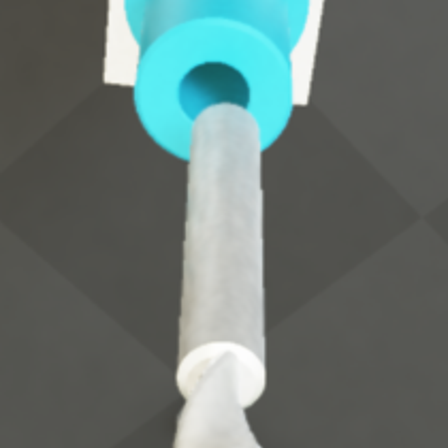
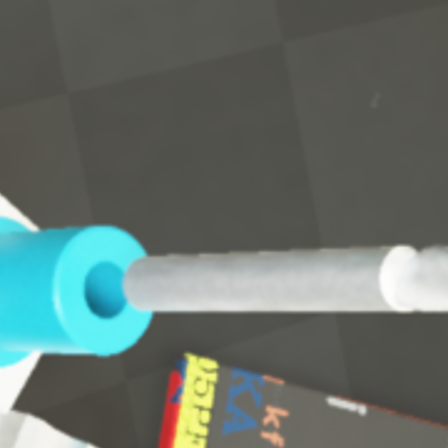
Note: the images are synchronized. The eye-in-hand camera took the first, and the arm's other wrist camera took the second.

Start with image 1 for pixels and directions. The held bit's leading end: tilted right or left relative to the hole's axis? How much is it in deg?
0 degrees

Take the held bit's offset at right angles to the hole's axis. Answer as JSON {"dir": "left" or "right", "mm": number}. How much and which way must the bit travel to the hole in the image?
{"dir": "left", "mm": 1.0}

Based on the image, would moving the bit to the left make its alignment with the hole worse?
No
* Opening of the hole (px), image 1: [213, 96]
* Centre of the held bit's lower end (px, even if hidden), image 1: [225, 131]
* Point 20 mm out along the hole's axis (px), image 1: [209, 226]
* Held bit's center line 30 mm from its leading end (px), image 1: [221, 363]
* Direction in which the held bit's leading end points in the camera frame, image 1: [-0.01, -0.61, 0.79]
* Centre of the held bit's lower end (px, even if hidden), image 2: [141, 284]
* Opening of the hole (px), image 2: [107, 290]
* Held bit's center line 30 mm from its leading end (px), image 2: [389, 279]
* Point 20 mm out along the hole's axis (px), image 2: [253, 287]
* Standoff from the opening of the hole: 6.0 mm
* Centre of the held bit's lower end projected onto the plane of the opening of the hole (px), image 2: [100, 284]
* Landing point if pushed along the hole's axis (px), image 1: [225, 96]
